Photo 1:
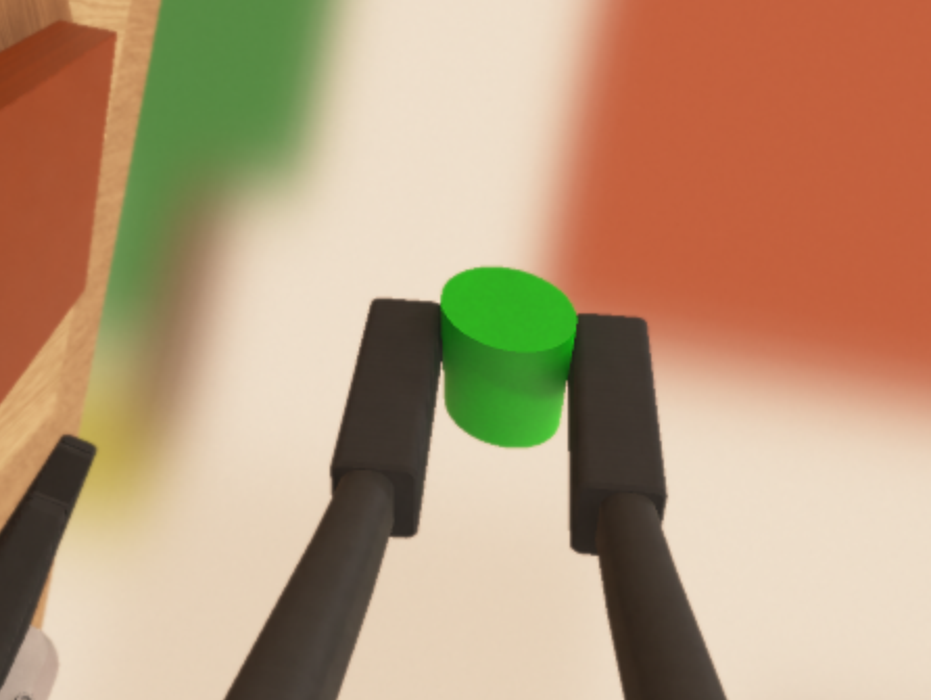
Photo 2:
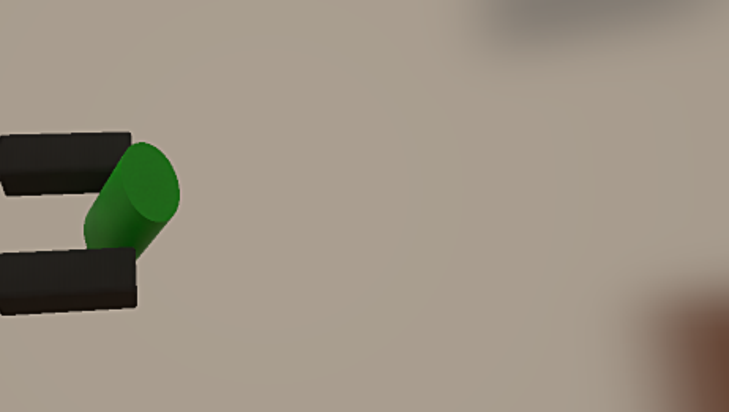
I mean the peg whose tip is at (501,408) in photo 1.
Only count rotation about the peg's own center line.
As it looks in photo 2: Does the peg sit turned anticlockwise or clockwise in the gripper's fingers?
anticlockwise
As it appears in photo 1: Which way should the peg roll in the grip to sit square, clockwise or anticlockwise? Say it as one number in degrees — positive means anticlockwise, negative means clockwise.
12
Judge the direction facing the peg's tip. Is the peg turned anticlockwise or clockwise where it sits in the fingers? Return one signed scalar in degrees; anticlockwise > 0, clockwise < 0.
12
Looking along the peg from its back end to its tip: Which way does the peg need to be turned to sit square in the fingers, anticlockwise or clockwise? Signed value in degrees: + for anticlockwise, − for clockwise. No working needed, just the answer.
12
